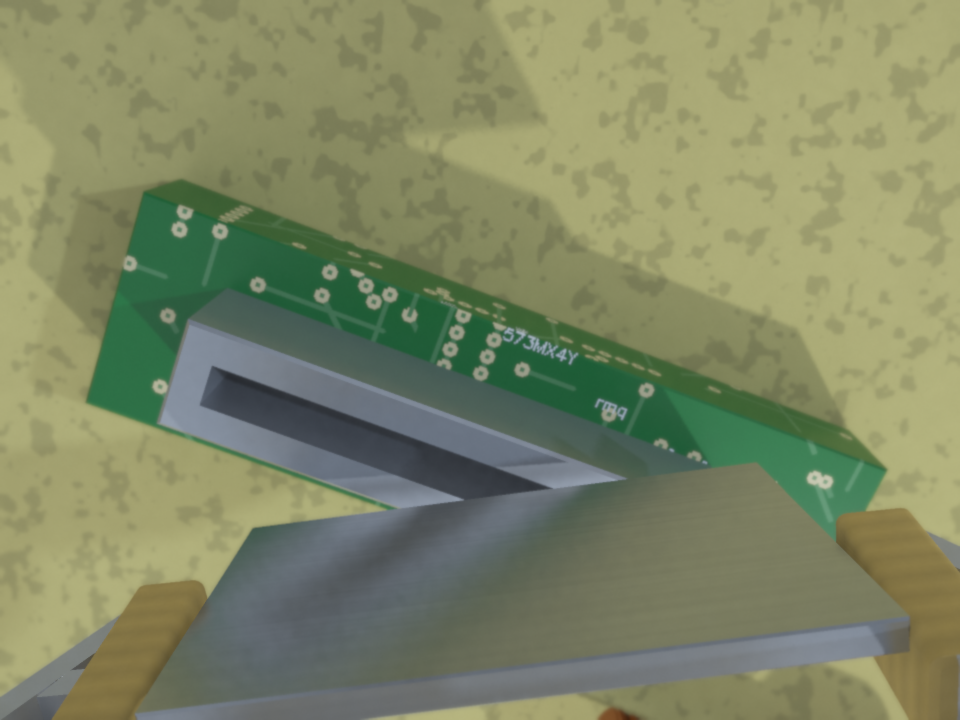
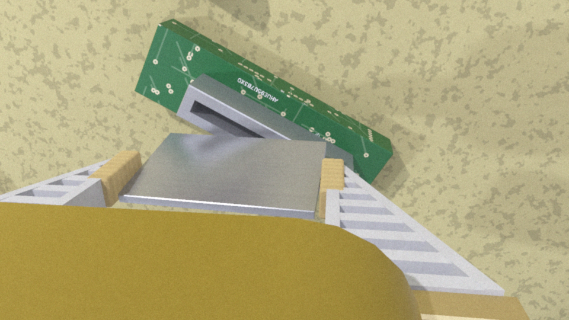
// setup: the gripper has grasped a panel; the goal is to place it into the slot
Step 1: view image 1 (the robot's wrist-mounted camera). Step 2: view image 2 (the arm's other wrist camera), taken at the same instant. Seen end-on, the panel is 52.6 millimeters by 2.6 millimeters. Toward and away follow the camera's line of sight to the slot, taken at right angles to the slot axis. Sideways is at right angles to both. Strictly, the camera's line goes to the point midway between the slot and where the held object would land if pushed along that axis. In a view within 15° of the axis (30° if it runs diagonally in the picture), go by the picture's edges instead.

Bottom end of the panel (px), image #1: [504, 506]
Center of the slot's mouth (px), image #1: [450, 473]
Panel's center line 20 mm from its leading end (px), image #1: [512, 586]
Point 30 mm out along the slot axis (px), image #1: [432, 628]
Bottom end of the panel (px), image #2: [246, 140]
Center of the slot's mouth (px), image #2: [264, 144]
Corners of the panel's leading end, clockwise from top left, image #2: [170, 132], [326, 141], [326, 148], [171, 139]
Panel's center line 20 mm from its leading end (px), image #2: [229, 173]
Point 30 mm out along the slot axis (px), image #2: [245, 188]
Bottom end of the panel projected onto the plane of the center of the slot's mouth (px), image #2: [248, 136]
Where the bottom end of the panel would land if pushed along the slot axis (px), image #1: [504, 492]
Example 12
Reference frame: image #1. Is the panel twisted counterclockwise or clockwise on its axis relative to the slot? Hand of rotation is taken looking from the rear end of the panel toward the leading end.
Counterclockwise
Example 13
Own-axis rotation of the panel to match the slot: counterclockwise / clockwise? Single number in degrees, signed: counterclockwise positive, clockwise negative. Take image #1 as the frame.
-28
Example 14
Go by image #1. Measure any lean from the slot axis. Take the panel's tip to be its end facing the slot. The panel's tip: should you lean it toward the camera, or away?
toward
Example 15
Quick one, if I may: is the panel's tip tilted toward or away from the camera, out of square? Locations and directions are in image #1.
Away
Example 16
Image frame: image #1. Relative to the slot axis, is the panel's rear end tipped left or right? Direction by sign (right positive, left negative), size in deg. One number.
1
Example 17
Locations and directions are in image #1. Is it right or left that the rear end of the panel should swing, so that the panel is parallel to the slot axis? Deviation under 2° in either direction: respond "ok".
ok
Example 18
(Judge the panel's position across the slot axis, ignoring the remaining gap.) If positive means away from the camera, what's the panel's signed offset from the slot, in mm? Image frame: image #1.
+1.9 mm
